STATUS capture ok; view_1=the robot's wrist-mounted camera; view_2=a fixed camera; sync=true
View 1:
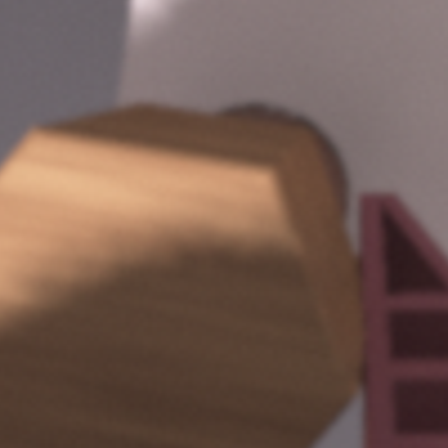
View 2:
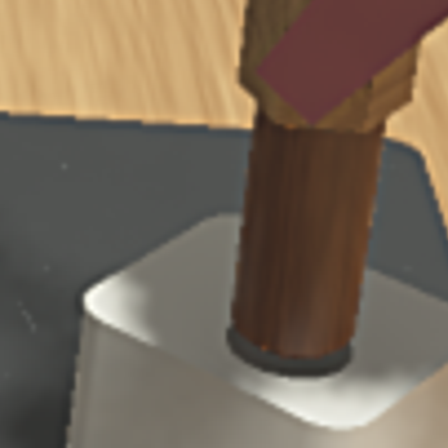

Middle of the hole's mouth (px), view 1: (257, 195)
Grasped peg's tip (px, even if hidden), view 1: (255, 199)
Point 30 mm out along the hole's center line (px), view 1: (245, 224)
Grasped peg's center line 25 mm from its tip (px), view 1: (237, 220)
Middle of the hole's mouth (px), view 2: (289, 344)
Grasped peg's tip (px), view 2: (291, 328)
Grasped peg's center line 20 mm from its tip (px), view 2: (302, 250)
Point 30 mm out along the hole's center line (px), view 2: (309, 225)
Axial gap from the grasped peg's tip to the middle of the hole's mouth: 4.0 mm
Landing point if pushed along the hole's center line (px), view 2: (289, 344)
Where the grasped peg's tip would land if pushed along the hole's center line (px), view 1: (257, 195)

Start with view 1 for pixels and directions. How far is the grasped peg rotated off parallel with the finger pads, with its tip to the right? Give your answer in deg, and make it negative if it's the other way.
2.5

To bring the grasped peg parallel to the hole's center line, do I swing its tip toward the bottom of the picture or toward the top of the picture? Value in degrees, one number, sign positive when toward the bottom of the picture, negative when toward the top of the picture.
-0.9

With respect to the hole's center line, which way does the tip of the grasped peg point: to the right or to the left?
Right

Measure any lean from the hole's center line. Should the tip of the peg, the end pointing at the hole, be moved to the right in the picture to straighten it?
No

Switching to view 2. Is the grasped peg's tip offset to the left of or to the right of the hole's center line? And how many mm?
0.0 mm

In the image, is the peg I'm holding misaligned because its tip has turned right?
Yes
